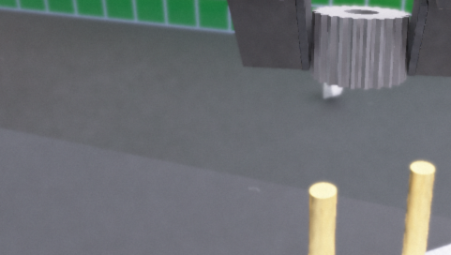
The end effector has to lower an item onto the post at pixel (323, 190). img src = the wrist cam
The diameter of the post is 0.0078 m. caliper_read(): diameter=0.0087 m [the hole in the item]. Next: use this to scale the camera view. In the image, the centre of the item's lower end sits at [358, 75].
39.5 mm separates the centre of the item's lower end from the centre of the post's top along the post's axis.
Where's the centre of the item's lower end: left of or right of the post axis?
Right
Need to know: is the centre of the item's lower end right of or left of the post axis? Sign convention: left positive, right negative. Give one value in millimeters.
-8.4
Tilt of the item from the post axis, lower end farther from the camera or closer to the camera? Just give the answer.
Closer
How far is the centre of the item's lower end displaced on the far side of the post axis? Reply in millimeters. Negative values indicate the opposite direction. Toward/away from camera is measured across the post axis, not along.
-9.0
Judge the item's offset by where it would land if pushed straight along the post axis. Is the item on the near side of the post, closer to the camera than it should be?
Yes
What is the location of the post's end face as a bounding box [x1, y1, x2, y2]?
[309, 182, 336, 198]
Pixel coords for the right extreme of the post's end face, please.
[336, 190]
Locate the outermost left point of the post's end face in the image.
[309, 190]
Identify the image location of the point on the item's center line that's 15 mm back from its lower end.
[361, 15]
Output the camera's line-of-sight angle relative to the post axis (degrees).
56 degrees
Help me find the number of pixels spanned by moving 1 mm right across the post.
3.4
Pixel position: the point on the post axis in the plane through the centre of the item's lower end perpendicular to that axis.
[326, 62]
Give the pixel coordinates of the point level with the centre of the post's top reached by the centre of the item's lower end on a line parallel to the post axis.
[352, 209]
